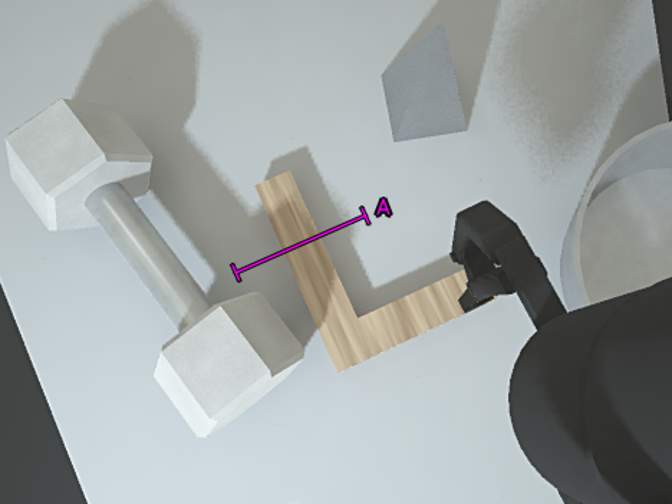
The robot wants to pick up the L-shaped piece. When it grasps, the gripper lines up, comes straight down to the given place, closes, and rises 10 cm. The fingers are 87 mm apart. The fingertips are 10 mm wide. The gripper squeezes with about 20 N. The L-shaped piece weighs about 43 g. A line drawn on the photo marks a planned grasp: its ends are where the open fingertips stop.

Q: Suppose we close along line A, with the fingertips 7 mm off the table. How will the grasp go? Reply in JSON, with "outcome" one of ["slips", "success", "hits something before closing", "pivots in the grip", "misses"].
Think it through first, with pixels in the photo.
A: Open fingertips: (235, 272) and (365, 215)
Way in: clear.
The fingers overlap it by 7 mm from their tips.
Width at the pads: 23 mm
Once gripped, the pads press on it head-on.
Weight: about 43 g
Center of mass: (357, 285), 43 mm horizontally from the middle of where it's gripped
The pads can hold that.
Answer: {"outcome": "success"}
